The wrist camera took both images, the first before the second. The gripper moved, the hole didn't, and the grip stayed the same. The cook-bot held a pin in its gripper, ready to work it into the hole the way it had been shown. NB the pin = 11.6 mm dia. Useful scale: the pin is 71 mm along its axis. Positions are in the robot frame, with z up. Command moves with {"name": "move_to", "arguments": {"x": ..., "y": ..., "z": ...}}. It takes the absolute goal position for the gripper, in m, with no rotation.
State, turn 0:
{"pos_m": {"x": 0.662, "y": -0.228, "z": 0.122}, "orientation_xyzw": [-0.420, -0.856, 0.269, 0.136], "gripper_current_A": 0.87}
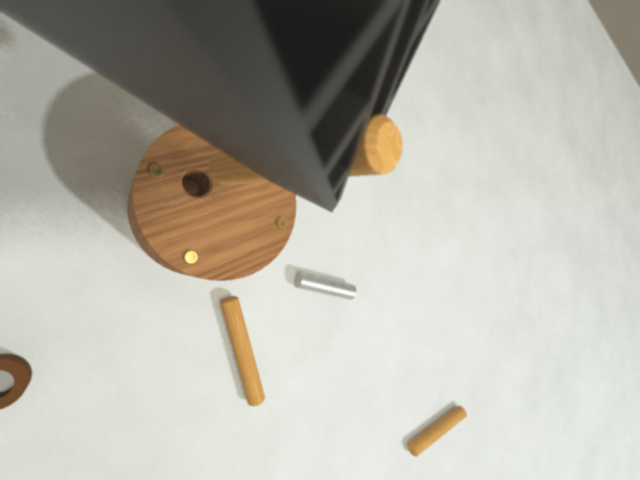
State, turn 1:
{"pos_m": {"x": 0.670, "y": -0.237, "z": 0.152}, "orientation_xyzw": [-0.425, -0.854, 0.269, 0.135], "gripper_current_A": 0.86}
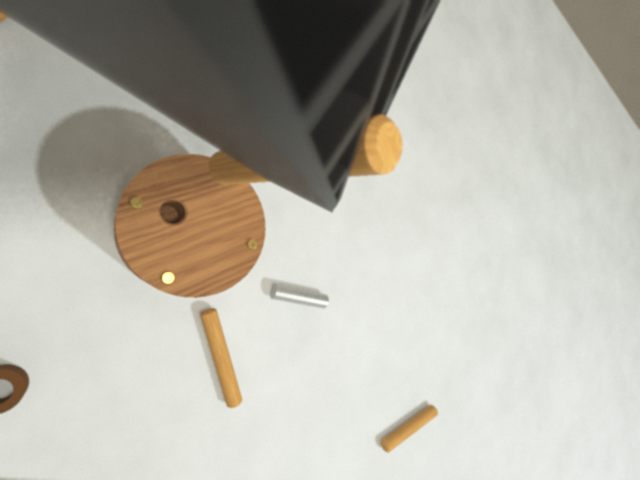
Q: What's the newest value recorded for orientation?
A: [-0.425, -0.854, 0.269, 0.135]
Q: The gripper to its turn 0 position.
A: {"name": "move_to", "arguments": {"x": 0.662, "y": -0.228, "z": 0.122}}
